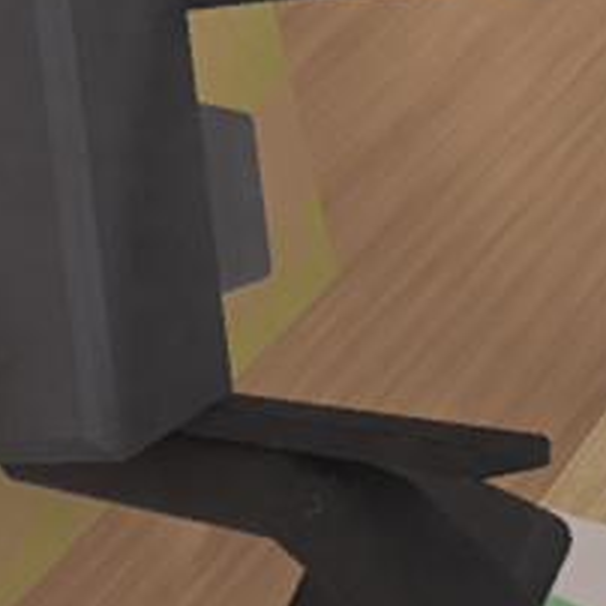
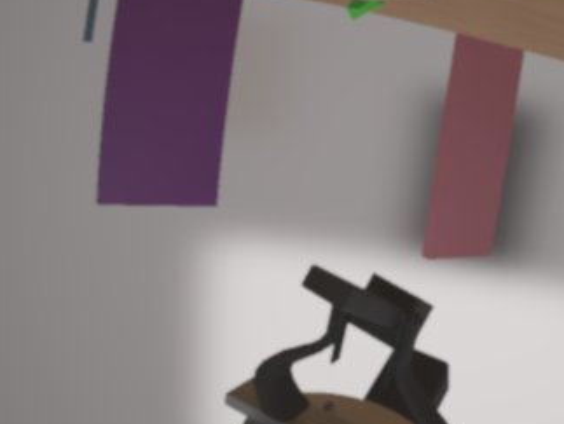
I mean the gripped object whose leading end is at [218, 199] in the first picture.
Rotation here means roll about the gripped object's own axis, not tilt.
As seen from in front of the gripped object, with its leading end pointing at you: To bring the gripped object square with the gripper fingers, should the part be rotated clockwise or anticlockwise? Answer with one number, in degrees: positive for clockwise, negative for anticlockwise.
-7
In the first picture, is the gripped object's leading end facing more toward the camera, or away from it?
Away
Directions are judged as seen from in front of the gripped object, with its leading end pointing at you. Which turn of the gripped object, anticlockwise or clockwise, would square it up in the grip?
Anticlockwise
